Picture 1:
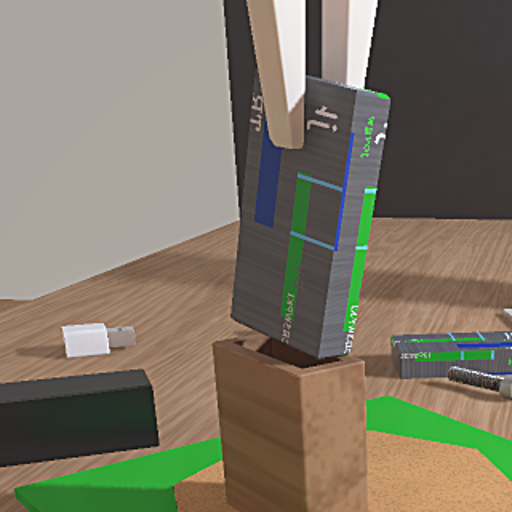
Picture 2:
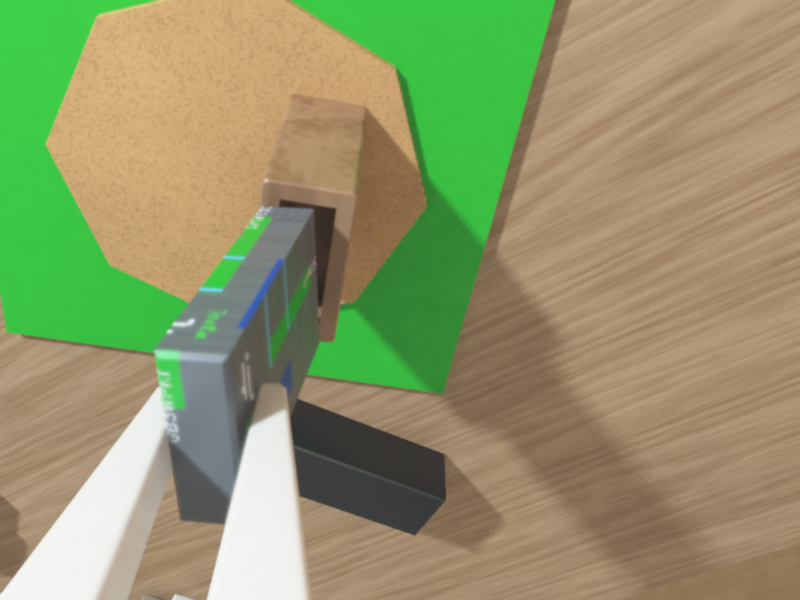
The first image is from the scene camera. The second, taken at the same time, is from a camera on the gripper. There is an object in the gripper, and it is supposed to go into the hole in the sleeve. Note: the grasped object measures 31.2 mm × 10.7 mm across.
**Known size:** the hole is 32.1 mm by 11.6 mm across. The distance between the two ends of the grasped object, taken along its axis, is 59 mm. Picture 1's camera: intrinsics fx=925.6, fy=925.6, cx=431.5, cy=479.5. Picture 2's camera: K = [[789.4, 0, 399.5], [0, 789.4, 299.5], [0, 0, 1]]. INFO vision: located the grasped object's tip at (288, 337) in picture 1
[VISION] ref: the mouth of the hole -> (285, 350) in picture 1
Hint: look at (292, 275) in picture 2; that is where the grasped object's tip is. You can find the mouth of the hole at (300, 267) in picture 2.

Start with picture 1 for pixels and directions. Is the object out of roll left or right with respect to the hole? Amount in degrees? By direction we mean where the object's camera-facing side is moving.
Right, 10 degrees

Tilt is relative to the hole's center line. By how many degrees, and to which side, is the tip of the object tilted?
10° to the left

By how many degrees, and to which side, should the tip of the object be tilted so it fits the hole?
10° to the right

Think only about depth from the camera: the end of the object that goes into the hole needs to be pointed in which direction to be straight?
Toward the camera

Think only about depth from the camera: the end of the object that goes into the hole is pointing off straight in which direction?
Away from the camera

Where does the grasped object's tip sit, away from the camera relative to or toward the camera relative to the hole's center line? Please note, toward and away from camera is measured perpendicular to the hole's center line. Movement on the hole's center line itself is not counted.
Away

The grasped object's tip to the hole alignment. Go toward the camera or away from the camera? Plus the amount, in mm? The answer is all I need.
Toward, 1 mm
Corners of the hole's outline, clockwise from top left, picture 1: (231, 342), (271, 335), (343, 360), (302, 369)
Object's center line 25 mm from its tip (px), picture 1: (302, 235)
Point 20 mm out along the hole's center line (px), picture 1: (280, 268)
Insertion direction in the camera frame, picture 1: [0.00, 0.92, 0.39]
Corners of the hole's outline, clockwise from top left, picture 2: (279, 199), (336, 208), (318, 329), (267, 321)
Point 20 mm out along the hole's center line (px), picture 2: (288, 325)
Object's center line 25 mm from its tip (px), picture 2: (261, 333)
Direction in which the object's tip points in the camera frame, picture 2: [0.11, -0.45, 0.88]
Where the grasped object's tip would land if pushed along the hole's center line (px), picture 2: (294, 267)
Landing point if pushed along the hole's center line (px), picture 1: (289, 349)
